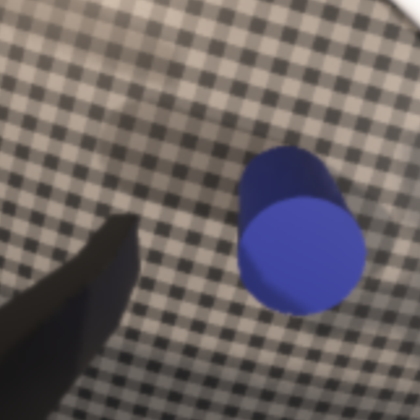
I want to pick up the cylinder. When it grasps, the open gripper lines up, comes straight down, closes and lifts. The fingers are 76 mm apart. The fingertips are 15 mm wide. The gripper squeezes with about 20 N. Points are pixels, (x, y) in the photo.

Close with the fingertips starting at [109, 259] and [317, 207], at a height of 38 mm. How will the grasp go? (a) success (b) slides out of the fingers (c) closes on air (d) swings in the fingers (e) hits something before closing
e
